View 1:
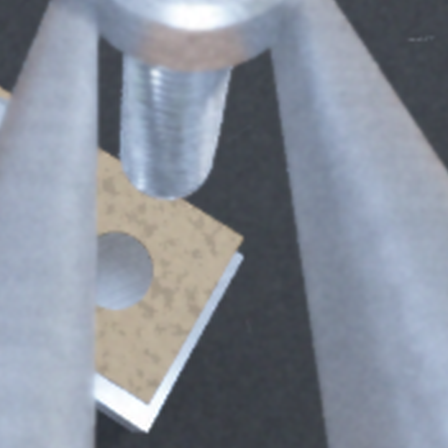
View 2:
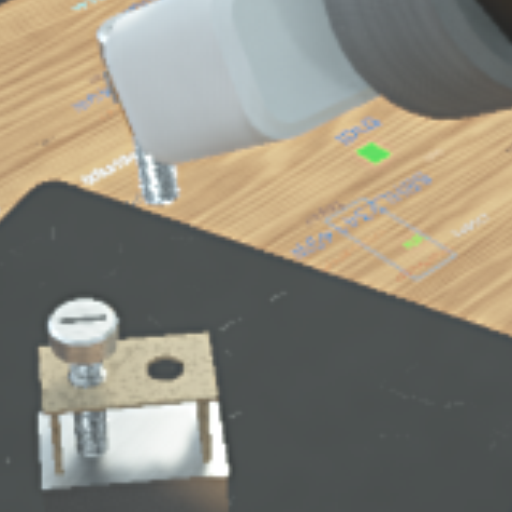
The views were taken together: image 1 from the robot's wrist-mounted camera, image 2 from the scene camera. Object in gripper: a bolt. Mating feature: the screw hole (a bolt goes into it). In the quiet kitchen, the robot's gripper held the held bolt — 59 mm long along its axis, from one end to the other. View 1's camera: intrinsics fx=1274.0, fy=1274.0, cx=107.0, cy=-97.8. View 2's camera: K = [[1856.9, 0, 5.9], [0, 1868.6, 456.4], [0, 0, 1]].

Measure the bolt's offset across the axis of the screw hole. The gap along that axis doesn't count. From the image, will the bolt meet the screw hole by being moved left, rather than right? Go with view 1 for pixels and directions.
Yes
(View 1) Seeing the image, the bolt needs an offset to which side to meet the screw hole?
The left
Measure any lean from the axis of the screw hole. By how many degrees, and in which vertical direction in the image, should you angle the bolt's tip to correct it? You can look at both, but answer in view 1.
11° up
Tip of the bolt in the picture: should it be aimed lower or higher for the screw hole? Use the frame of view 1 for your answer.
higher
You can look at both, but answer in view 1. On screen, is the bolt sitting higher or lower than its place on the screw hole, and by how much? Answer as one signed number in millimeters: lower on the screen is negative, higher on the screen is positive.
+6.5 mm
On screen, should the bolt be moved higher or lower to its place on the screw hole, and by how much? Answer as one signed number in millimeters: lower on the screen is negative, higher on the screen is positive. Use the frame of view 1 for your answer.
-6.5 mm
